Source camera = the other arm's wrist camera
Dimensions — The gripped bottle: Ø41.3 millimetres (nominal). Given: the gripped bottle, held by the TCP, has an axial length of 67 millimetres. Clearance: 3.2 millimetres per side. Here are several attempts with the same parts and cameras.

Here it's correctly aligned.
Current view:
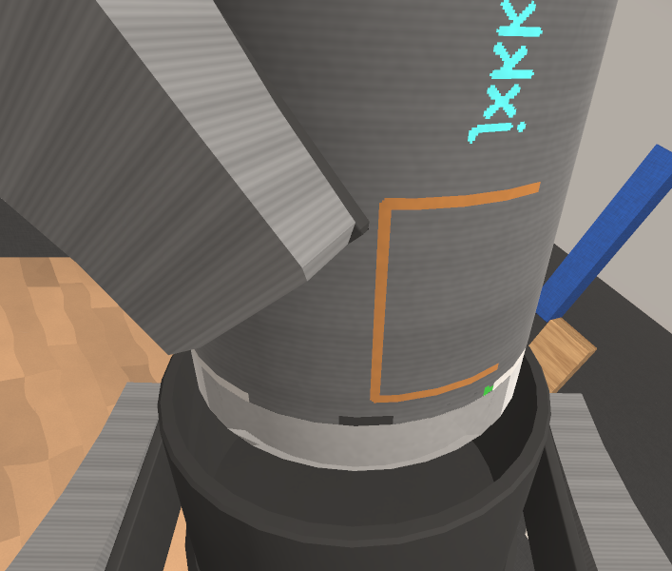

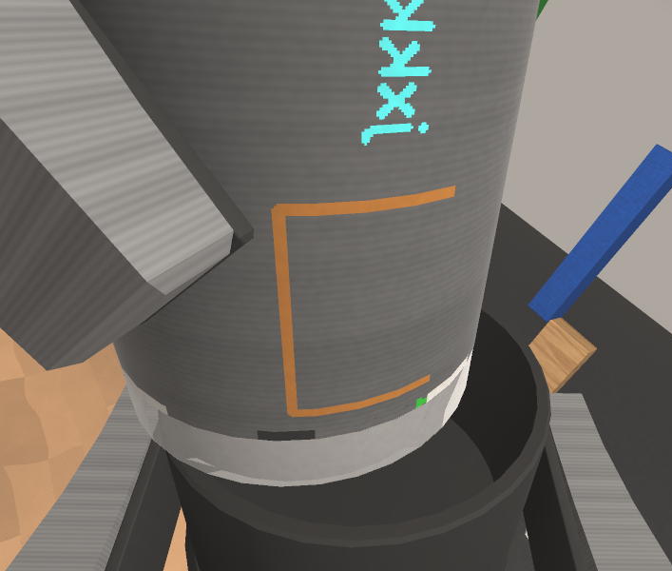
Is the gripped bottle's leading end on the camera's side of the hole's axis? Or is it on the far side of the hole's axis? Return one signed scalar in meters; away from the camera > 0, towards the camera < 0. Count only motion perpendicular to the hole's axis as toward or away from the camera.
-0.0014
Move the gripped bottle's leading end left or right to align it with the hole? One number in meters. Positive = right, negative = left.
0.0068
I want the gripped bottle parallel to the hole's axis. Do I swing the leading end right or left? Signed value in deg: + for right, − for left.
0
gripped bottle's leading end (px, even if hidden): (307, 356)
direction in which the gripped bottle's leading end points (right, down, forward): [-0.05, 0.85, 0.52]

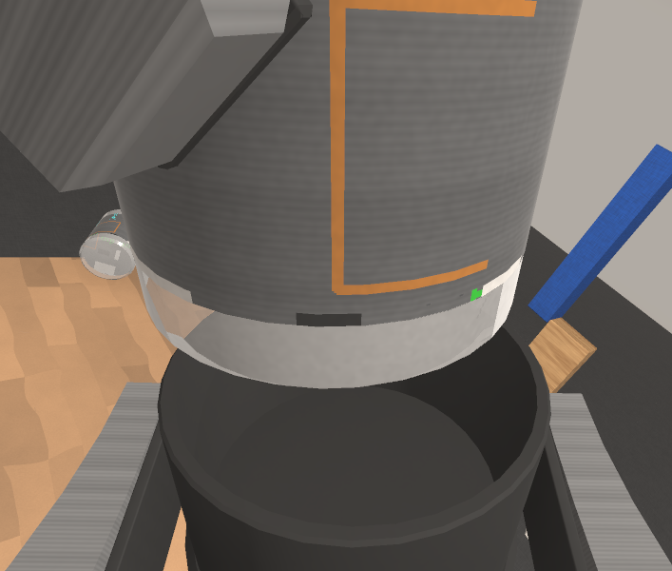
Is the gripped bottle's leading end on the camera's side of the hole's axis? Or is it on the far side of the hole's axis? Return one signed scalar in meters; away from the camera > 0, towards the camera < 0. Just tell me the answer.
-0.0007
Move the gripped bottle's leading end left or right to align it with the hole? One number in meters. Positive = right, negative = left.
0.0031
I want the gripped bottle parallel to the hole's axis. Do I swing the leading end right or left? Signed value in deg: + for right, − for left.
0
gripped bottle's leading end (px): (335, 279)
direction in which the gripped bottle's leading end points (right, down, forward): [-0.05, 0.85, 0.52]

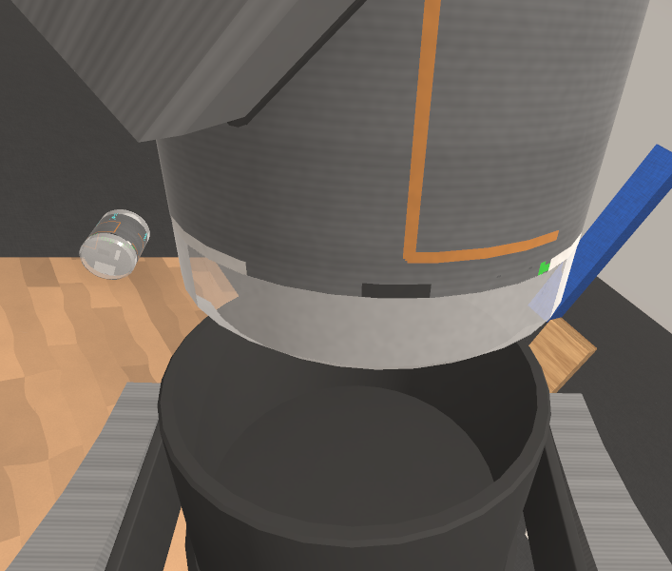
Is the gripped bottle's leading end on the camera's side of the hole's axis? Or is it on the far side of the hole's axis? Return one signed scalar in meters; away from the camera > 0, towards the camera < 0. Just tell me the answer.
-0.0018
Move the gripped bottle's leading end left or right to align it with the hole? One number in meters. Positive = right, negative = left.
-0.0015
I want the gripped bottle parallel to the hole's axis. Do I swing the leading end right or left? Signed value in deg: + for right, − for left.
0
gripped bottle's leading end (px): (374, 263)
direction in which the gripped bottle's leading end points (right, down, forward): [-0.05, 0.86, 0.51]

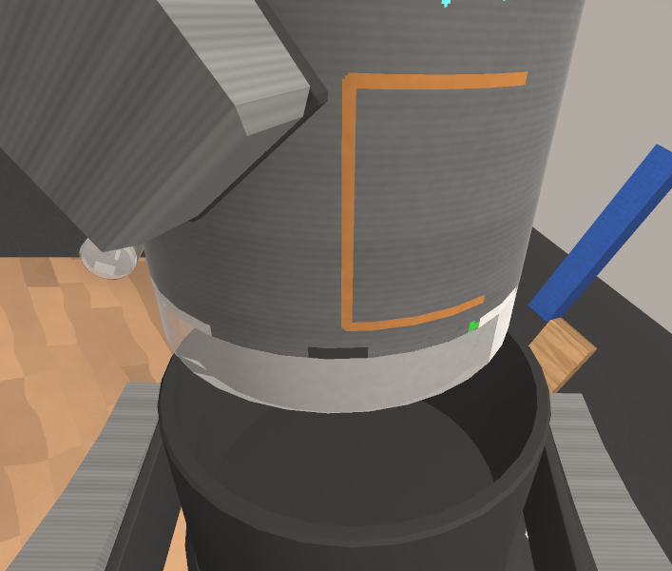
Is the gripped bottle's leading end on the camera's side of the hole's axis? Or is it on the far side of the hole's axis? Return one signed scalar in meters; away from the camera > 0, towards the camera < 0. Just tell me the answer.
0.0003
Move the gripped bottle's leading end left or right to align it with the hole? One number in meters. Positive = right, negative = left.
0.0025
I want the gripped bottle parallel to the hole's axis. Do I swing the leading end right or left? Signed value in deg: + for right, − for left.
0
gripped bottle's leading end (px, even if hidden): (341, 302)
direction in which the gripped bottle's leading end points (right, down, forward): [-0.05, 0.85, 0.52]

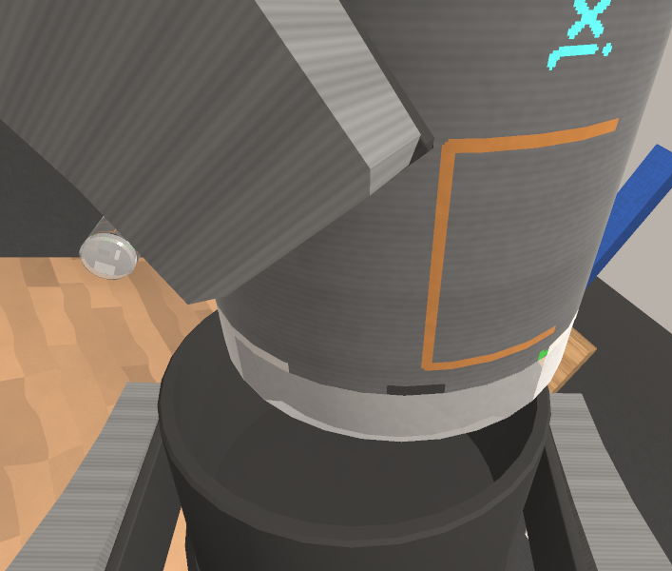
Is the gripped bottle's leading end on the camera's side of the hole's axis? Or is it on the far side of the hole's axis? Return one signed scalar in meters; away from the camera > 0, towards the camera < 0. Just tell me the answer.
0.0000
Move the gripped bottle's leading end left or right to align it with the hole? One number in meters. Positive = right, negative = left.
-0.0042
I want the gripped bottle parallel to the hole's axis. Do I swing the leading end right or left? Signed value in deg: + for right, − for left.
-2
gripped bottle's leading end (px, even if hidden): (393, 315)
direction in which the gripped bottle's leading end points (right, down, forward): [-0.02, 0.82, 0.58]

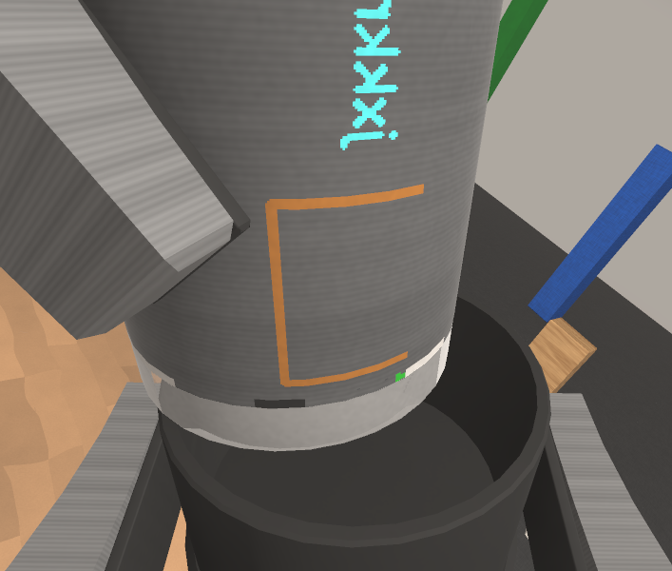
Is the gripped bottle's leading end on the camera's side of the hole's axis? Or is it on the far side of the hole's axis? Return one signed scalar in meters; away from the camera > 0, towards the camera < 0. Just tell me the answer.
0.0042
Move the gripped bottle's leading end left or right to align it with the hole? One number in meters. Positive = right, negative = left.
0.0080
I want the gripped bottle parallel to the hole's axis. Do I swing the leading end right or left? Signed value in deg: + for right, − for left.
0
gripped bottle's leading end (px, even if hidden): (301, 341)
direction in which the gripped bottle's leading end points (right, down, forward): [-0.05, 0.85, 0.52]
